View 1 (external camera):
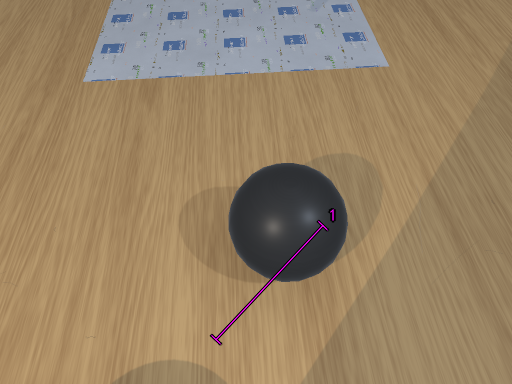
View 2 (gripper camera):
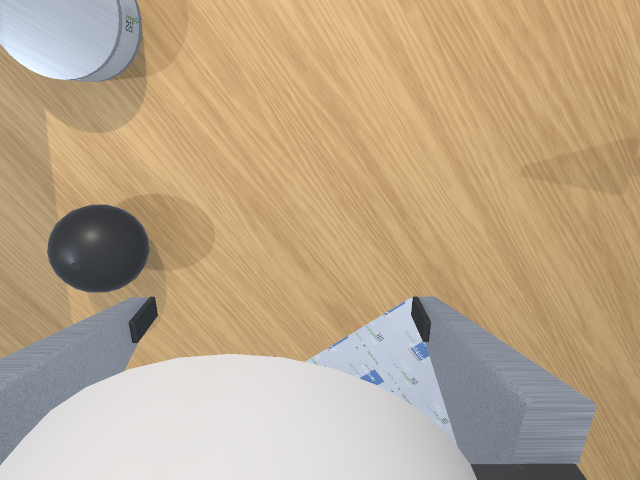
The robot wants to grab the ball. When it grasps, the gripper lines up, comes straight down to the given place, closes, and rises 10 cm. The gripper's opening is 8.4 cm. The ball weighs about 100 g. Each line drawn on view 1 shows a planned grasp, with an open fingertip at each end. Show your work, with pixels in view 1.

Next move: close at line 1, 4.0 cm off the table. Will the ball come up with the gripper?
Open fingertips: (215, 339) and (322, 225)
Way in: a finger hits the ball at (323, 197).
Answer: No.
